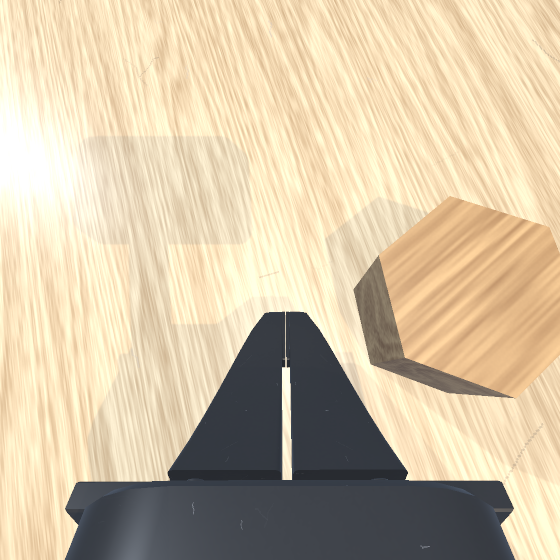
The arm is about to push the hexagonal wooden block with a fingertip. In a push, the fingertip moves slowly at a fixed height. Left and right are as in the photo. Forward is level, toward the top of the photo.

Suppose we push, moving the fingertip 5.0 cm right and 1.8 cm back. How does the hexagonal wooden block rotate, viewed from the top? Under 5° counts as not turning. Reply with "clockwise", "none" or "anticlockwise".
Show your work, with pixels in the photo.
The push goes from (285, 315) to (426, 365).
In the photo, it goes mostly right.
The center of mass is at (448, 304).
The push's line passes below the center of mass.
Pushing right, below the center of mass, turns it counterclockwise.
Answer: anticlockwise
